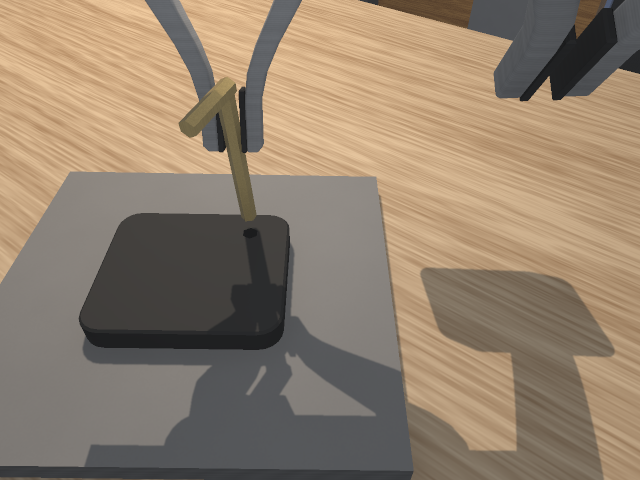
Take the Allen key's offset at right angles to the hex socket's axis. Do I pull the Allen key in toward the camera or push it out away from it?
Pull it in toward the camera, 4.5 mm.
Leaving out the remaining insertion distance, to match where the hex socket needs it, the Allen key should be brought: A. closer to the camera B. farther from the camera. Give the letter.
A
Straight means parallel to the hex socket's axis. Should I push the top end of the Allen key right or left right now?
Right
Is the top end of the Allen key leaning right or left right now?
Left
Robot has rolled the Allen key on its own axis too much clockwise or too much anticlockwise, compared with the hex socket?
clockwise
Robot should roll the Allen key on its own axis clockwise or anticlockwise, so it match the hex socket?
anticlockwise
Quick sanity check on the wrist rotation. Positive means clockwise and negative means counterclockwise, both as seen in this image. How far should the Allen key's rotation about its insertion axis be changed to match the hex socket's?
-23°
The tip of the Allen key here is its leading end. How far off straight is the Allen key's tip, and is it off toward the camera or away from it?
7°, away from the camera
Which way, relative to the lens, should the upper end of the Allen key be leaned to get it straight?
Away from the lens
